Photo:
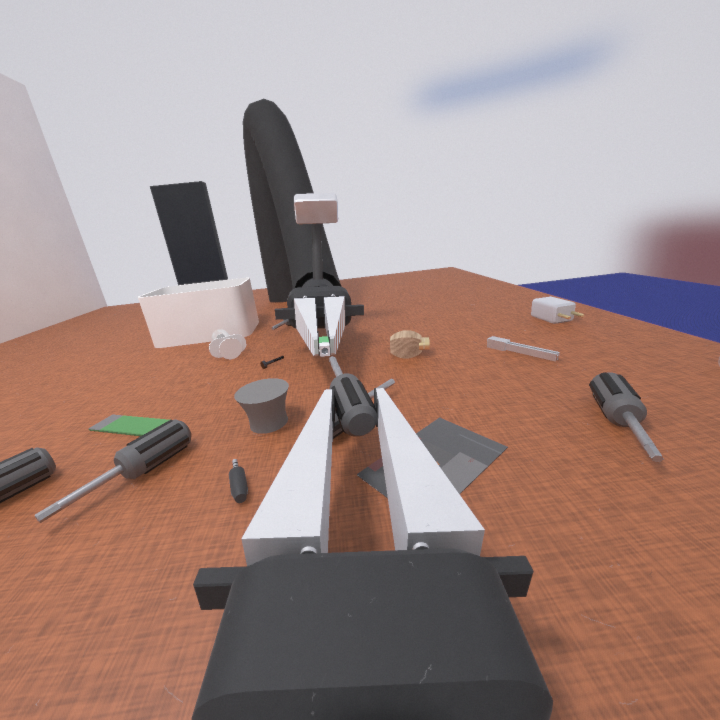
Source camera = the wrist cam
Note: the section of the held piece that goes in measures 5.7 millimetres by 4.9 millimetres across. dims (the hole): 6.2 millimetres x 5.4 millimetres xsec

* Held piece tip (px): (332, 359)
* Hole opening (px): (324, 351)
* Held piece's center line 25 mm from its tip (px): (338, 372)
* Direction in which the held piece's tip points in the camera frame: [-0.25, -0.40, 0.88]
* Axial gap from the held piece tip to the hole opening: 8 mm
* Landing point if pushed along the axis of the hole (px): (331, 355)
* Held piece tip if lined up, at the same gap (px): (325, 354)
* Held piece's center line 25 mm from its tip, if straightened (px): (334, 372)

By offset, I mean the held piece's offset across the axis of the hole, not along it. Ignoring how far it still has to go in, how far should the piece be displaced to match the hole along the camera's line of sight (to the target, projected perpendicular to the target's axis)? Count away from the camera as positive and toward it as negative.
-5 mm

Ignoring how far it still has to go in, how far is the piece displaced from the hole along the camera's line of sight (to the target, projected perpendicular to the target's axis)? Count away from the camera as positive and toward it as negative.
+5 mm

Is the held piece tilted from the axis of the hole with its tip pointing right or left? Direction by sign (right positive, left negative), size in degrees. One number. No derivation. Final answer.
-7

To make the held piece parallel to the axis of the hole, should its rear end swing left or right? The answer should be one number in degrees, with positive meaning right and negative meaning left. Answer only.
-7

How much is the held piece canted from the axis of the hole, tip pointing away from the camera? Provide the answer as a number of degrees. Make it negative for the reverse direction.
-3

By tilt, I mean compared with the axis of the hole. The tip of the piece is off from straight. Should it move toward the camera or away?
away

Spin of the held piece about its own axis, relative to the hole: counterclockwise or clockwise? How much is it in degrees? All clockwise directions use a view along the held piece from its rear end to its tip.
Can't tell exactly from this view: somewhere between 24 degrees clockwise and 14 degrees counterclockwise. A closer look or another angle would help.

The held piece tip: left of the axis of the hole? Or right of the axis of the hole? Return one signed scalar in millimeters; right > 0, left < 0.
5

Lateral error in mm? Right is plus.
5 mm
